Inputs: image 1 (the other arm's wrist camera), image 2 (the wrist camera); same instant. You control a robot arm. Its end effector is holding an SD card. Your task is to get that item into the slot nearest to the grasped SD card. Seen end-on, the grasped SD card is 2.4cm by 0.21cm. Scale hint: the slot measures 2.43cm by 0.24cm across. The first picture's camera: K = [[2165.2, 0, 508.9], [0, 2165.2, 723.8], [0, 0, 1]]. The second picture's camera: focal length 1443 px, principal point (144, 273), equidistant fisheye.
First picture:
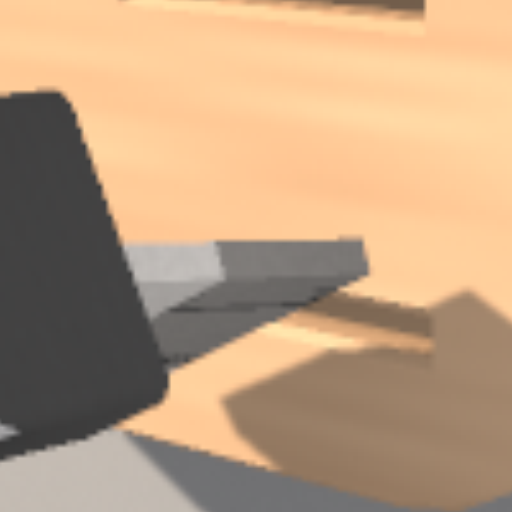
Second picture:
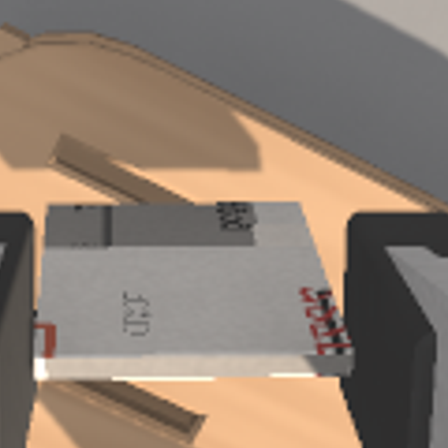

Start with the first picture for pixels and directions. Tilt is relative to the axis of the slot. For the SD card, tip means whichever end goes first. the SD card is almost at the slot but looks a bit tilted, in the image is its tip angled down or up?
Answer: its tip is angled down.

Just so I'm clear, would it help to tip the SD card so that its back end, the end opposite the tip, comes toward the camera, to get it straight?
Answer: Yes

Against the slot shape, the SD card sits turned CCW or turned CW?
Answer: CCW

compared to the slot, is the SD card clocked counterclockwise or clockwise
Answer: counterclockwise

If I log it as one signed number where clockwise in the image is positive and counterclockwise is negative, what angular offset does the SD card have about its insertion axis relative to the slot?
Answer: -26.5°
